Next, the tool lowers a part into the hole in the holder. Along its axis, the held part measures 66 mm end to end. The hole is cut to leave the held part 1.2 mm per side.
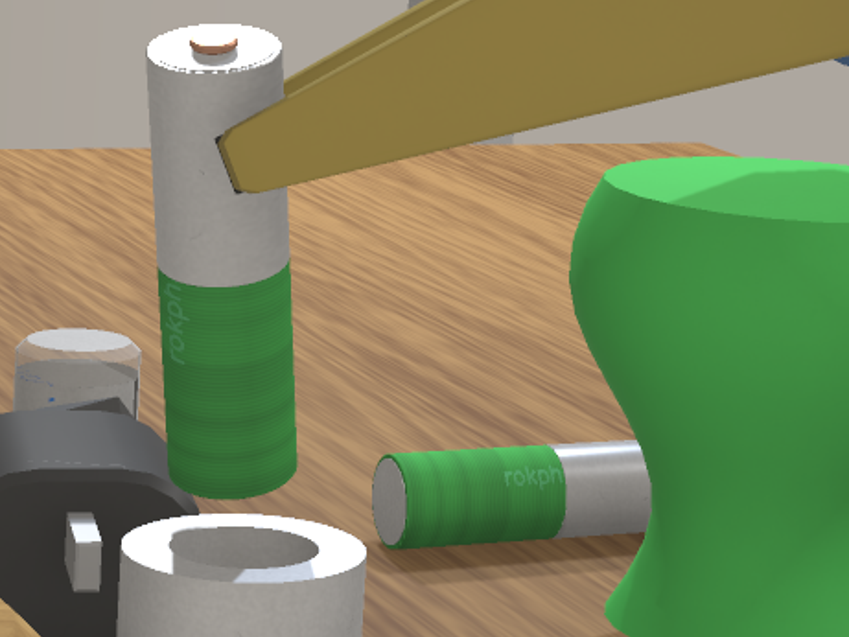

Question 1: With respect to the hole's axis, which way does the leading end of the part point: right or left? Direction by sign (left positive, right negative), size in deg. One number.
-4.9
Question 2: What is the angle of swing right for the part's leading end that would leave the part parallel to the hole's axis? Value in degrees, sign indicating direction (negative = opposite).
-4.9
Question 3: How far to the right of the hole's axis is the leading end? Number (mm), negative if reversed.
-2.1
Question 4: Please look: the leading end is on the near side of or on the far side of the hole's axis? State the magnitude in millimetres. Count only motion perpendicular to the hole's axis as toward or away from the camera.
Far side, 14.7 mm
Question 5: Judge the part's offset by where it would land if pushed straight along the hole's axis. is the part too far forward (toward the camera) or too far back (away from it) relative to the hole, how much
too far back, 14.7 mm
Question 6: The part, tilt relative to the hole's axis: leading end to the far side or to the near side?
Far side
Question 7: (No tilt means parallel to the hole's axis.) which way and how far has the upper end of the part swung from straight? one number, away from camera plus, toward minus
-14.7°
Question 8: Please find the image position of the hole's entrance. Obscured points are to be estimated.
(244, 547)
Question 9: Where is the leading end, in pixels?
(233, 469)
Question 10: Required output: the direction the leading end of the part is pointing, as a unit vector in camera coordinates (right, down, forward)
[-0.01, 0.92, 0.38]
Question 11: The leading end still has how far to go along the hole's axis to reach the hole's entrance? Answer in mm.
7.1 mm
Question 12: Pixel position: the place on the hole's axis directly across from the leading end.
(247, 497)
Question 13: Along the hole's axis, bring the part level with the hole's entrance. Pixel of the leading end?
(230, 517)
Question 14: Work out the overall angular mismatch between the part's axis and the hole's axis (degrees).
15.4°
